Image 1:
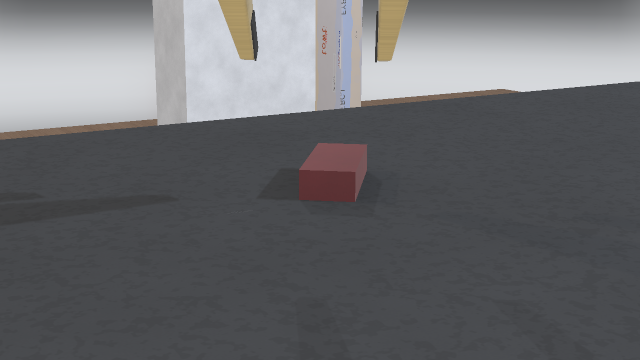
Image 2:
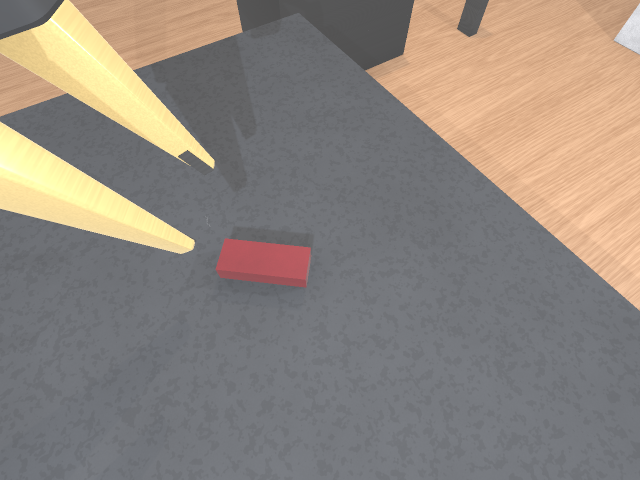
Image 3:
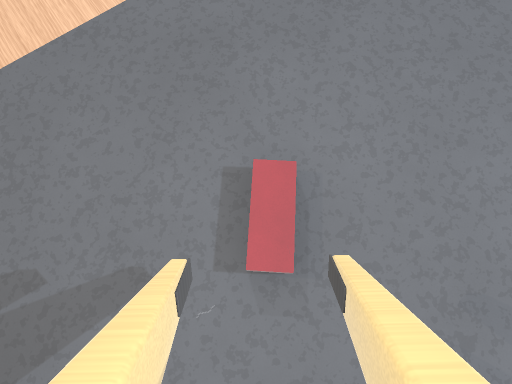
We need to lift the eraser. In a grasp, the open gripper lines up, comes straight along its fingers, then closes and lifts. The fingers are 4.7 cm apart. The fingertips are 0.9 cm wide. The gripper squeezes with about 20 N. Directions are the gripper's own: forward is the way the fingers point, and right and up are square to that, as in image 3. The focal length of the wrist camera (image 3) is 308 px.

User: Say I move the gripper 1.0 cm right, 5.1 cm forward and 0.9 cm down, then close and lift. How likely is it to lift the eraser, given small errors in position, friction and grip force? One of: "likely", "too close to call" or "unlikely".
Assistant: too close to call
